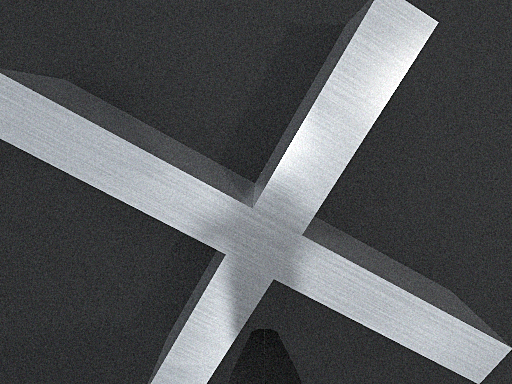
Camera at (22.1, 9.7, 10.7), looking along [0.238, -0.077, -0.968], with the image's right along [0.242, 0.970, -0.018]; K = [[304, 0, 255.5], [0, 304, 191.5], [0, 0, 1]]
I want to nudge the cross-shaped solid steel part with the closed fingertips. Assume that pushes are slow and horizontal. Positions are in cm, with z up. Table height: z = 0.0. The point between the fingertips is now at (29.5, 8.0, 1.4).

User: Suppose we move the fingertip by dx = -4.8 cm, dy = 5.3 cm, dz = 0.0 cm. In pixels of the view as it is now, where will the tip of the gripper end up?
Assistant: (397, 168)

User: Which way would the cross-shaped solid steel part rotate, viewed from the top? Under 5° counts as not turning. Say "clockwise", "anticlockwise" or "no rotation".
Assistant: anticlockwise
